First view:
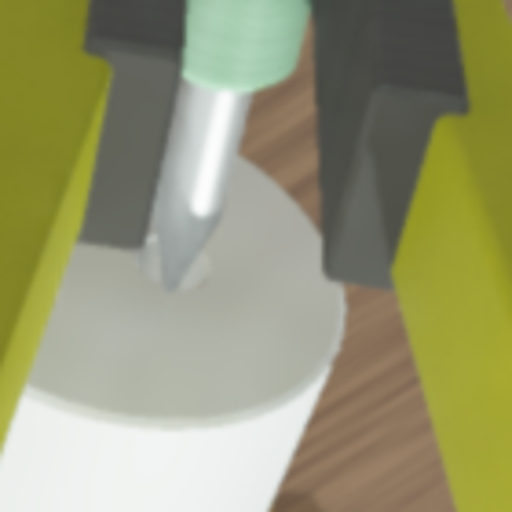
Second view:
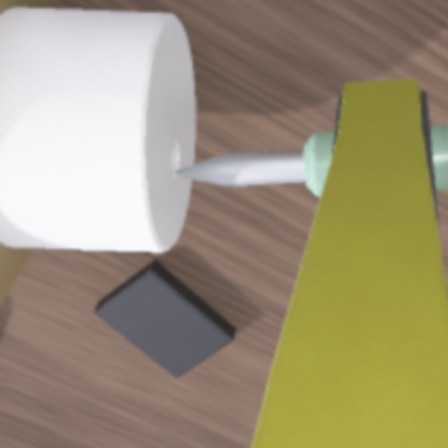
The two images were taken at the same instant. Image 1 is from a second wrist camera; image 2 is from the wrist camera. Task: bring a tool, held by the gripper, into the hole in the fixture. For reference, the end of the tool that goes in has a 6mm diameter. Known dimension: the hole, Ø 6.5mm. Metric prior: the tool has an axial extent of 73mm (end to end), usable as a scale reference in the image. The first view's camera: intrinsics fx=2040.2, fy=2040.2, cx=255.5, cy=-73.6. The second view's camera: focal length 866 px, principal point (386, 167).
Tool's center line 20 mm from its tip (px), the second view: (283, 166)
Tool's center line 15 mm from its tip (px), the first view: (200, 153)
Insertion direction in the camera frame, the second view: [-1.00, -0.03, -0.03]
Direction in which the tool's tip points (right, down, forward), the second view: [-1.00, 0.06, 0.03]
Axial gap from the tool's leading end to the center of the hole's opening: 1.4 mm
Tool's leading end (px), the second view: (176, 173)

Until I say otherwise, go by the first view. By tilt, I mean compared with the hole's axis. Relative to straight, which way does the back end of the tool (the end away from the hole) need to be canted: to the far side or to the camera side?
Far side

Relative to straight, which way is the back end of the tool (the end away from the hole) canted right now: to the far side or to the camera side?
Camera side
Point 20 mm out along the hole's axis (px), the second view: (280, 163)
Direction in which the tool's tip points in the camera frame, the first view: [-0.19, 0.85, 0.50]

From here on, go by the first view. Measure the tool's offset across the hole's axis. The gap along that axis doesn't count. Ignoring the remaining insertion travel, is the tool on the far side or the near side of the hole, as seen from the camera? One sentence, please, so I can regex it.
It is on the near side.
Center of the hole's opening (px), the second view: (175, 159)
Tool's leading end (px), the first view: (169, 289)
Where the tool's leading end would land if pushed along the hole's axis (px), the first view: (165, 301)

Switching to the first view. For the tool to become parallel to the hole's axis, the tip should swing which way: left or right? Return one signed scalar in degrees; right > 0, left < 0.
-6

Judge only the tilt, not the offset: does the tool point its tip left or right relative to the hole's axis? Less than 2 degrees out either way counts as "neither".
Right
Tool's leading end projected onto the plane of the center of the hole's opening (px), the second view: (168, 172)
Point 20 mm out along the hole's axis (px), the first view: (238, 86)
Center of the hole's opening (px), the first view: (172, 261)
